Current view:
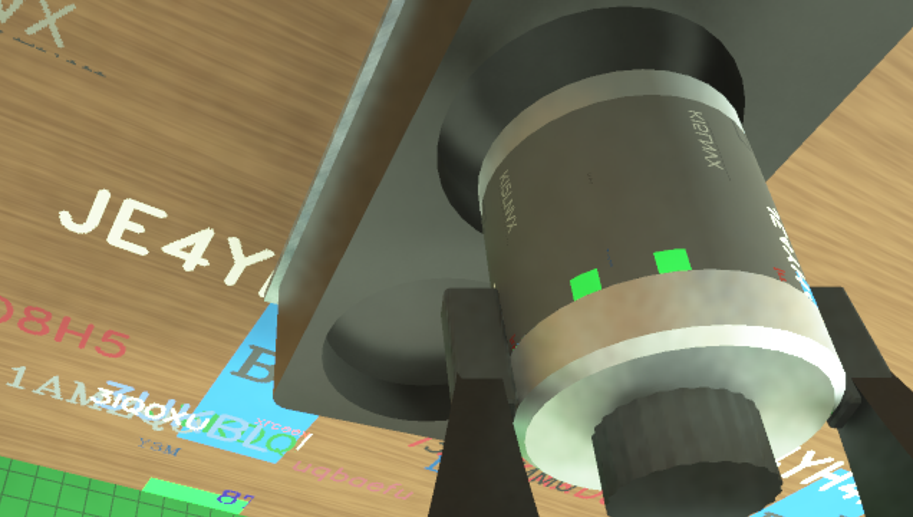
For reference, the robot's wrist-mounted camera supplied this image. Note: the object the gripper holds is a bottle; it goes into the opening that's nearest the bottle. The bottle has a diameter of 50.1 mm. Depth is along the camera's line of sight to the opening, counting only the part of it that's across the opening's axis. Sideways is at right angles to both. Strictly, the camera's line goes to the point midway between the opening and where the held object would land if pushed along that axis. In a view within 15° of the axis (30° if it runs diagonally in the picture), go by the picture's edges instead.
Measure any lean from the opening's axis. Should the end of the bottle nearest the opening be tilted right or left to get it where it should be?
left

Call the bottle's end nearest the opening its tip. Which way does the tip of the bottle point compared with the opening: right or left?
Right

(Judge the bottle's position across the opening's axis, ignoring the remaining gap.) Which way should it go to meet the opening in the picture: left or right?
Left

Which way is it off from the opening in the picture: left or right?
Right

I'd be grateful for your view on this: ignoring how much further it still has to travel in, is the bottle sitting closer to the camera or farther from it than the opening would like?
farther

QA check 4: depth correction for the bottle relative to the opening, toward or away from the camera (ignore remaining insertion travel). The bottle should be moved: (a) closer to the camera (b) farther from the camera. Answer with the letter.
a

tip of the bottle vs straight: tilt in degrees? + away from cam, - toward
-4°

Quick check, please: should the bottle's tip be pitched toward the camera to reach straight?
No

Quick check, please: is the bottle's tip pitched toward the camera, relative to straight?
Yes
